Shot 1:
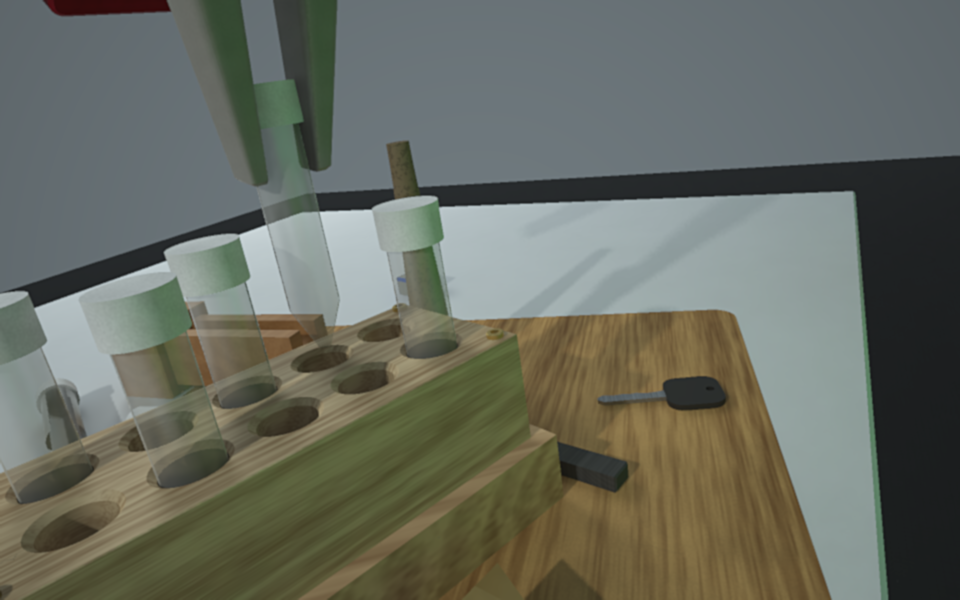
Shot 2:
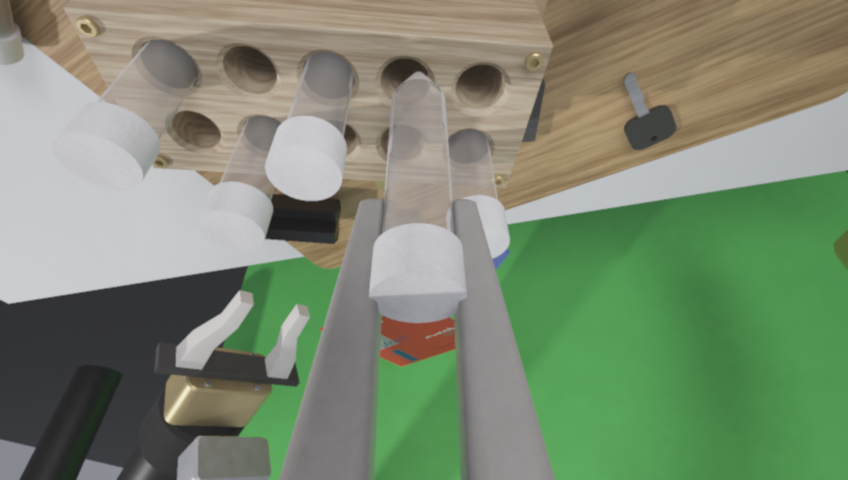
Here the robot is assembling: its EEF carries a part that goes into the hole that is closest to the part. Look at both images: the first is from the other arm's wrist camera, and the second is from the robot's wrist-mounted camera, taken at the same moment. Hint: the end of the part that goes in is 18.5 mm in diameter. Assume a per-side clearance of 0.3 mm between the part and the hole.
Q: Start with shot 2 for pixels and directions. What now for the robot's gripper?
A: Shift the part 4.8 mm to the left and 4.6 mm away from the viewer. Then slide it straight in.
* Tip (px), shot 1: (325, 345)
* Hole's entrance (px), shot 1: (322, 358)
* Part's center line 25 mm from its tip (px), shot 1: (309, 282)
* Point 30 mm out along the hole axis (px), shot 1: (302, 281)
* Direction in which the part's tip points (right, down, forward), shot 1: [0.14, 0.93, 0.34]
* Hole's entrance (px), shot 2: (405, 85)
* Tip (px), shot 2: (418, 77)
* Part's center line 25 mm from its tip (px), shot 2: (418, 118)
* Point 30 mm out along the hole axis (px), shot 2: (403, 134)
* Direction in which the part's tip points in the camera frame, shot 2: [-0.01, -0.78, 0.62]
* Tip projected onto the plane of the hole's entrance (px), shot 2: (418, 74)
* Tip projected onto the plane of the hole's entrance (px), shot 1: (326, 350)
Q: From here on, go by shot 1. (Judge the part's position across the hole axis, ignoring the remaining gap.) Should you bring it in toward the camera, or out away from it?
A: In toward the camera
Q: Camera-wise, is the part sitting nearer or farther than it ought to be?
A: farther
